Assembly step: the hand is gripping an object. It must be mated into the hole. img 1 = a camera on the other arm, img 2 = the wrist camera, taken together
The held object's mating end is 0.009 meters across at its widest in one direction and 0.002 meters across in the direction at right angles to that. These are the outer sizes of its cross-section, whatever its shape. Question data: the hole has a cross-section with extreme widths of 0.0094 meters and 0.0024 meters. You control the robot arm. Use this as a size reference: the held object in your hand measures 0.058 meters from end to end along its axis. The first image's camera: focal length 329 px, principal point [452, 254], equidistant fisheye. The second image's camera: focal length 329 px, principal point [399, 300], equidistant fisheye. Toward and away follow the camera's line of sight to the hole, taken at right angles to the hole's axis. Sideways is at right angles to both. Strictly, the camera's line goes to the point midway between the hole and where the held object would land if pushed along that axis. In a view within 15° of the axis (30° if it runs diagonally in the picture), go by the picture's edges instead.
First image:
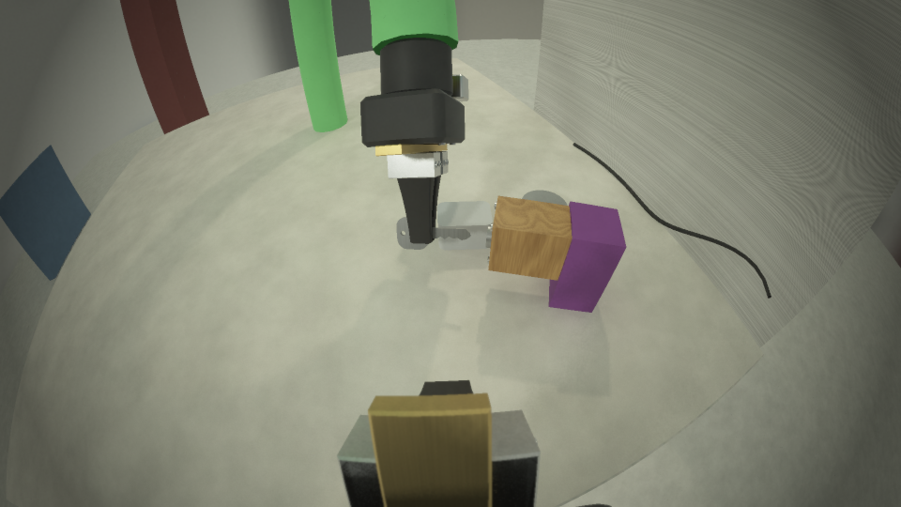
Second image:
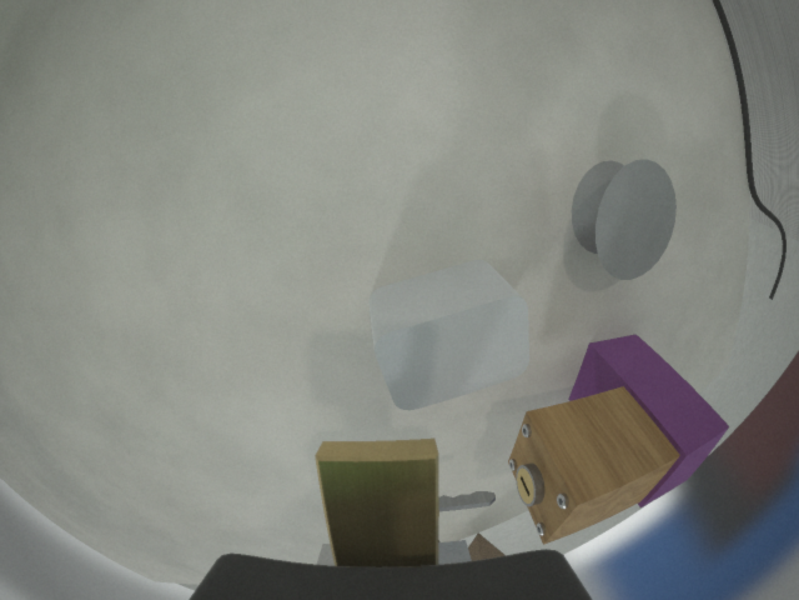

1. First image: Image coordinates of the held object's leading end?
[470, 234]
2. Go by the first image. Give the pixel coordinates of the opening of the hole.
[487, 235]
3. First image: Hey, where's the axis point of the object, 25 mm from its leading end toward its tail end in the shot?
[437, 233]
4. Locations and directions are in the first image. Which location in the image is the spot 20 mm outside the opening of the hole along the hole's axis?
[460, 232]
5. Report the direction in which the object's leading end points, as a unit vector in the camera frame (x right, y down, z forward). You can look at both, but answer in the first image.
[0.98, 0.04, -0.21]
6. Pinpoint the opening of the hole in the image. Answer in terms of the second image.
[525, 486]
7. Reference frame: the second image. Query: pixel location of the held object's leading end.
[494, 496]
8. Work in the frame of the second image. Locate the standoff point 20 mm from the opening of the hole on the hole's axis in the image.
[477, 497]
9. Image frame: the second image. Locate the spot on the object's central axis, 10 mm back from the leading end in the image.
[469, 499]
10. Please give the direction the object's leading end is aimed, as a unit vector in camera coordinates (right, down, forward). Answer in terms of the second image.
[1.00, -0.05, 0.00]
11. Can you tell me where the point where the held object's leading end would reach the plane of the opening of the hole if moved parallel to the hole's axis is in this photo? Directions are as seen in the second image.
[524, 488]
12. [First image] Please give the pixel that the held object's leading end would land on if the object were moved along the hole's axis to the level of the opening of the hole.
[487, 237]
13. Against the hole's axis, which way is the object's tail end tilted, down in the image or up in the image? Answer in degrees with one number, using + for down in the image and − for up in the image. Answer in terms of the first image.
6
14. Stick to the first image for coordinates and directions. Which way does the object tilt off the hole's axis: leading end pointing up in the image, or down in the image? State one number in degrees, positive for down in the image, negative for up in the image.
-6
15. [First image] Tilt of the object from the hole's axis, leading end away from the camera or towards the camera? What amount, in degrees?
3 deg towards
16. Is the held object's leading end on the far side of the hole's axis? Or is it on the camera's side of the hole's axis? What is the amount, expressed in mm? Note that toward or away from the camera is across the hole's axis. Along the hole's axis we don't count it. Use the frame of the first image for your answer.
1.5 mm to the camera's side
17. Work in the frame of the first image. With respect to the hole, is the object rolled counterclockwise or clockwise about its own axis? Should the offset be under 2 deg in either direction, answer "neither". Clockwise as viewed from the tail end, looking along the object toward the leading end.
counterclockwise
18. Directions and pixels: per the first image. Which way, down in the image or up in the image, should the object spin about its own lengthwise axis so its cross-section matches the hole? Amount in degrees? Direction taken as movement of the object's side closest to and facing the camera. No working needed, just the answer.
28 deg down
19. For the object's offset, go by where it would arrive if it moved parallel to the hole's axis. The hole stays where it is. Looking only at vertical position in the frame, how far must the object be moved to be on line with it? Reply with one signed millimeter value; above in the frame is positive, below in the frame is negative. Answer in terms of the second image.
+1.0 mm
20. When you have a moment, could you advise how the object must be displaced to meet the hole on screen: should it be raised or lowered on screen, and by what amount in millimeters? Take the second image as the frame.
Raised, 1.0 mm
